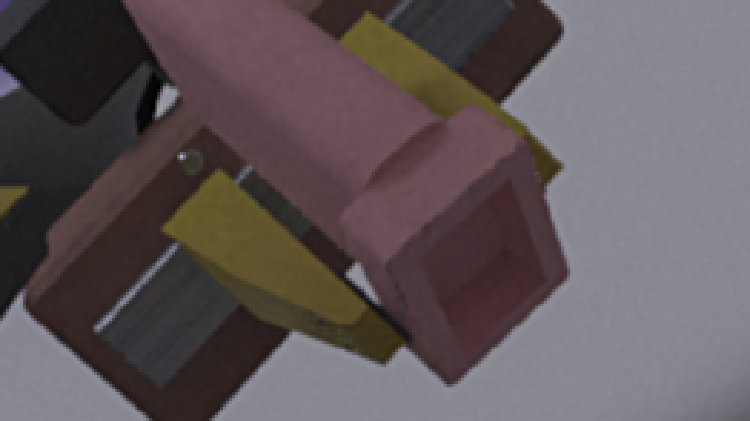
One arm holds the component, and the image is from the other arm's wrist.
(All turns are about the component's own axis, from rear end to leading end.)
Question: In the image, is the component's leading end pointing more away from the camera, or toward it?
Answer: Toward

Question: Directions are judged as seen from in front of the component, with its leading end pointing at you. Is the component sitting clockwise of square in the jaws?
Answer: Yes

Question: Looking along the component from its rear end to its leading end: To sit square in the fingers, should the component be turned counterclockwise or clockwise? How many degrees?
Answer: 10.4° clockwise

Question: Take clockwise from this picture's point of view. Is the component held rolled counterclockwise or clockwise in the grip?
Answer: Clockwise
